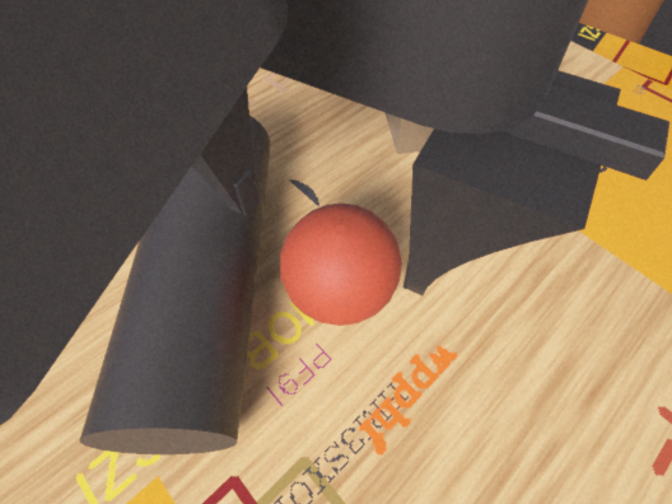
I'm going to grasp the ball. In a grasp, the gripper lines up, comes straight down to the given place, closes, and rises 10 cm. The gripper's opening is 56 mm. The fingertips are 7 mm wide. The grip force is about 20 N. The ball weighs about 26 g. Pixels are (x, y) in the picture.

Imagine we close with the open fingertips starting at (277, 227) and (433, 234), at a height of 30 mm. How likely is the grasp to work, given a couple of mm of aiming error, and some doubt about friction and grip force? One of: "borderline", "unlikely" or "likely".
borderline
